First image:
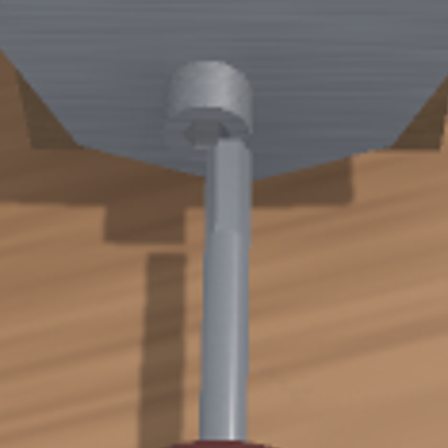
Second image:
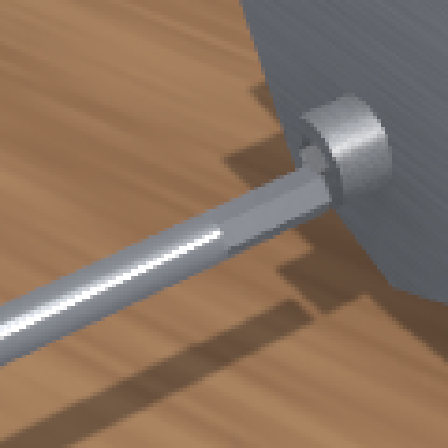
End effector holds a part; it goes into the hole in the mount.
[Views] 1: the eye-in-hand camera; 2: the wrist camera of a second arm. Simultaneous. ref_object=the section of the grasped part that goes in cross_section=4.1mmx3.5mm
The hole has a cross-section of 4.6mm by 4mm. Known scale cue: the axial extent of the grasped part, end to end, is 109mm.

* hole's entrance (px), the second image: (315, 163)
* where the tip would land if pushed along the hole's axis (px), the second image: (330, 182)
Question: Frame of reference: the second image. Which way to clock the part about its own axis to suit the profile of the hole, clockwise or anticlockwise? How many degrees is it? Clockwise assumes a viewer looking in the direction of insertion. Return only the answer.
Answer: 0°
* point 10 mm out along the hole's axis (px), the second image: (210, 212)
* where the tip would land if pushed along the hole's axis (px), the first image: (229, 140)
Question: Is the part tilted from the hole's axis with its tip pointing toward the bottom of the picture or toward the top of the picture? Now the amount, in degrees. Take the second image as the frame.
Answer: 0°
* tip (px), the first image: (228, 149)
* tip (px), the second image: (319, 187)
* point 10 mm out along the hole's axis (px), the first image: (205, 228)
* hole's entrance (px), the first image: (206, 134)
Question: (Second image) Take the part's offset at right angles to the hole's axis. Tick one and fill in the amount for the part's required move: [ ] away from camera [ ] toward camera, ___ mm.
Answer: Away from camera, 1 mm
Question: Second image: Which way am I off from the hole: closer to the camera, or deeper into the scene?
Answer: Closer to the camera.
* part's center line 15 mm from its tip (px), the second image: (157, 263)
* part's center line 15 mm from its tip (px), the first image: (225, 292)
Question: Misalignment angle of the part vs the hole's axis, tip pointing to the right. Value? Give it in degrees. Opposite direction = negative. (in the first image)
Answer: 0
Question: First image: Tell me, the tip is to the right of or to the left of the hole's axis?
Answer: right
